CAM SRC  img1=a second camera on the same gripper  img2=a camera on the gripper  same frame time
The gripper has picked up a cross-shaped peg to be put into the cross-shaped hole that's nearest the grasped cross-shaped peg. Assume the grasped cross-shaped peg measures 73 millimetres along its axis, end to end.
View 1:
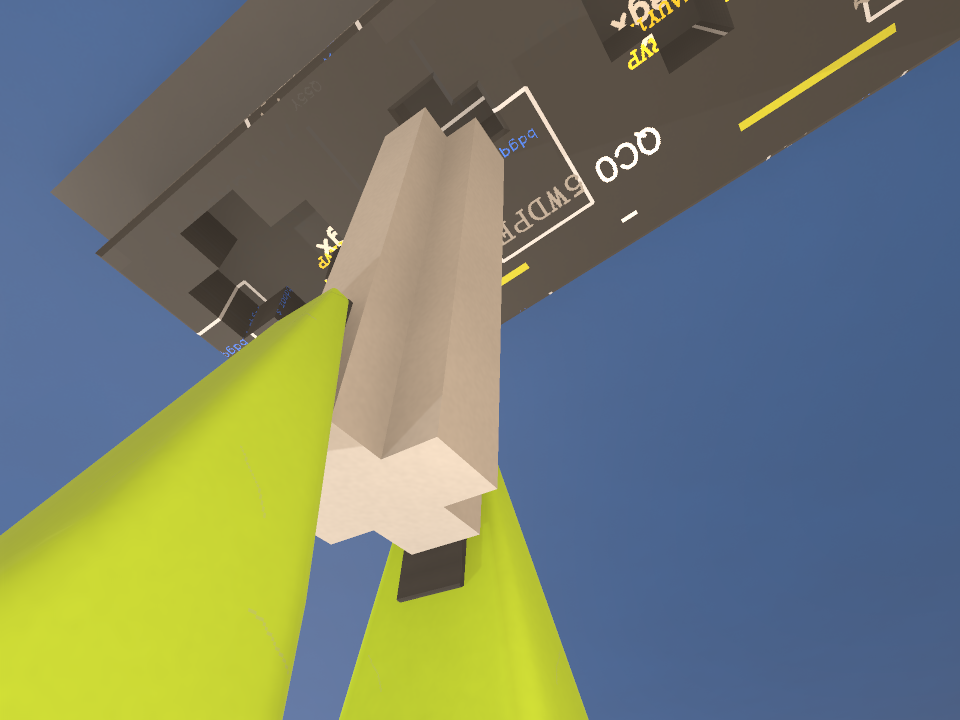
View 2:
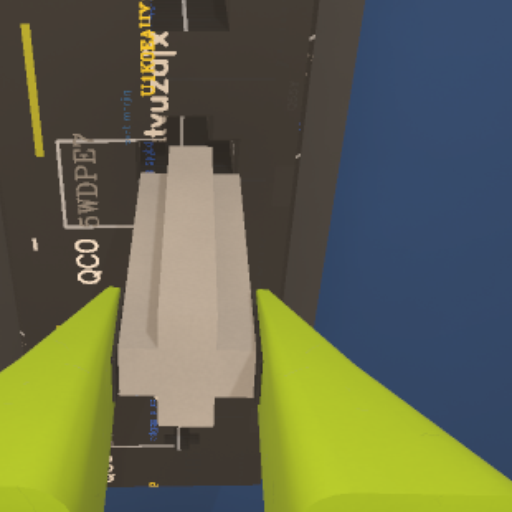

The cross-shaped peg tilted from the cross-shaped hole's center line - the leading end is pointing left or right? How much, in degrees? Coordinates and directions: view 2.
2° right
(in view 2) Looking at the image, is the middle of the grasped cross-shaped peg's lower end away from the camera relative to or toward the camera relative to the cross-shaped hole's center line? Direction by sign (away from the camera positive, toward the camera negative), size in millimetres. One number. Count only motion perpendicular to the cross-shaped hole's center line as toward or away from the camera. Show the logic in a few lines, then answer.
View 2: leading end at [189, 192], cross-shaped hole at [187, 161]
View 1: leading end at [441, 170], cross-shaped hole at [446, 142]
Let g be the gap along the axis, d the offset away from view 2's camera, and s the offset to the right in view 2
s ≈ 0.2 mm
In view 2 it looks 7.2 mm out along the axis: 0.54 g + 0.84 d = 7.2
In view 1 it looks 5.1 mm out along the axis: 0.26 g - 0.52 d - 0.82 s = 5.1
Solving: g = 16.4 mm, d = -1.9 mm
Answer: -1.9
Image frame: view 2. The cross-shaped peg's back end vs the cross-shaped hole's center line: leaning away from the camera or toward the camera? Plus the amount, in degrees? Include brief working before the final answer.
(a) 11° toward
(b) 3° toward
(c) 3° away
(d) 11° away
Leading end at [189, 192]
50 mm back along its center line: [187, 303]
If it were straight, that would be at [198, 341]
The difference has a component of 35.5 px toward the camera
At about 3.84 px/mm, that's 35.5 / 3.84 = 9.2 mm
Its back end leans asin(9.2 / 50) = 11° that way, so its leading end points away from the camera
Answer: a
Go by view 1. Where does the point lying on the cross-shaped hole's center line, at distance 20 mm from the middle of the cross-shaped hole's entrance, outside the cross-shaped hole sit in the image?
[450, 171]
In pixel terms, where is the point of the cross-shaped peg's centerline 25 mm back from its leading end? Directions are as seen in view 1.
[428, 240]
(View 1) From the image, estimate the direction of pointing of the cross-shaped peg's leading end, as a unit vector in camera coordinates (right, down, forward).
[0.04, -0.69, 0.72]
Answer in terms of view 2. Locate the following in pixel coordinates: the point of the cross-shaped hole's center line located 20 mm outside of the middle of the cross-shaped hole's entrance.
[190, 209]
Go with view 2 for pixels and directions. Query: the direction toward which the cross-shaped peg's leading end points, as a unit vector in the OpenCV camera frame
[0.02, -0.56, 0.83]
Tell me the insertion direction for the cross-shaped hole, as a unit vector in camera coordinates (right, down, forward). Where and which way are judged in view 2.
[-0.02, -0.70, 0.71]
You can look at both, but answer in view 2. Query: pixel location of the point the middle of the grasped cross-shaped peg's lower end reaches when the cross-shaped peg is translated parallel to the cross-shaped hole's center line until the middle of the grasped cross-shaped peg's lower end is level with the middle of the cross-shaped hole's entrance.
[187, 154]
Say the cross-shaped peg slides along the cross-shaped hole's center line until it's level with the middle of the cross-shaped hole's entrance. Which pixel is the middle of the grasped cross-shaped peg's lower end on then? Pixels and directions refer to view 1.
[439, 147]
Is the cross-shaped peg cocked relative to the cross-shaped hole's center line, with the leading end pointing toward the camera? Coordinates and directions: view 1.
yes
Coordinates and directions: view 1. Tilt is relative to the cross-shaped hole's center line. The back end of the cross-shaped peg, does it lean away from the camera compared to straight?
Yes
